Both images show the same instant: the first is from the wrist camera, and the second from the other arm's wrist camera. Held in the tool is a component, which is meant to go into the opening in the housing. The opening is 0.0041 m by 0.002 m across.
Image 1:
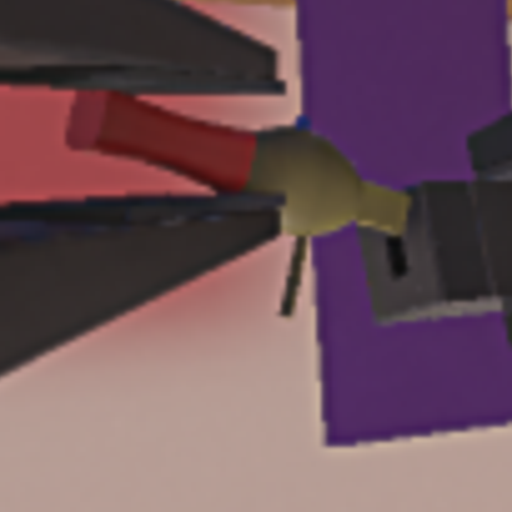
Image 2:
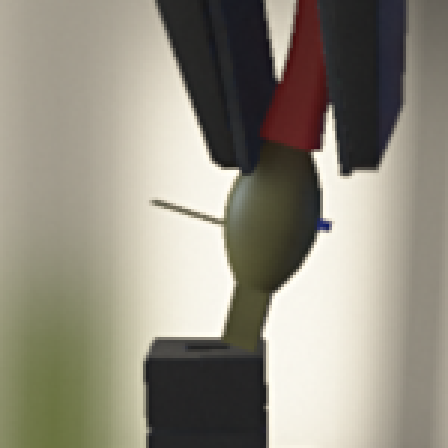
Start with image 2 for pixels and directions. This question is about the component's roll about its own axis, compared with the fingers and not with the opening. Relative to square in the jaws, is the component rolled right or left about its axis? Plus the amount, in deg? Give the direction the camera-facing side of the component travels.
Unclear from this view: probably between 10° left and 28° right. I'd look again from closer, or from another side.
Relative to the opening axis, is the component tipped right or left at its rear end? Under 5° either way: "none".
Right
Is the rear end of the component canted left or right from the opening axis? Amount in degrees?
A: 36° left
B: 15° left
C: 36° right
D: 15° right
D
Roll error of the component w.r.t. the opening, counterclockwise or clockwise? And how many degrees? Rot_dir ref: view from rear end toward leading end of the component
Hard to tell from this view: probably between 28° clockwise and 9° counterclockwise. I'd look again from closer, or from another side.
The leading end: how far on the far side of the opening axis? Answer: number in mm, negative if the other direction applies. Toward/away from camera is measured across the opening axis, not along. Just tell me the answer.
-2.5
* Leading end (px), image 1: [401, 214]
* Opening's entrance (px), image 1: [395, 254]
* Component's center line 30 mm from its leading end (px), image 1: [130, 128]
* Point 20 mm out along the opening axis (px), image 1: [232, 263]
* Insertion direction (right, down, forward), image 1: [0.61, 0.01, 0.79]
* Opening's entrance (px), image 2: [207, 347]
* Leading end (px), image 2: [239, 346]
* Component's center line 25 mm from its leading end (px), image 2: [305, 85]
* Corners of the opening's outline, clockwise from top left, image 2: [186, 345], [228, 344], [227, 349], [185, 349]
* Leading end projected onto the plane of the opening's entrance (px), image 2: [239, 352]
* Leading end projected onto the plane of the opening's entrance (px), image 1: [406, 214]
